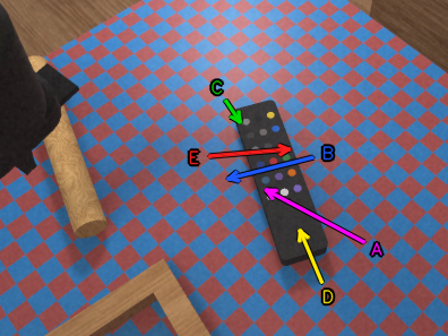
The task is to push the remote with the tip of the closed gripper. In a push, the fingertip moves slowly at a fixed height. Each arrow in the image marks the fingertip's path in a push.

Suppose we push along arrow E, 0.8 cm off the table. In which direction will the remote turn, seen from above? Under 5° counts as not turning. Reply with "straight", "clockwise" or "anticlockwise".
clockwise
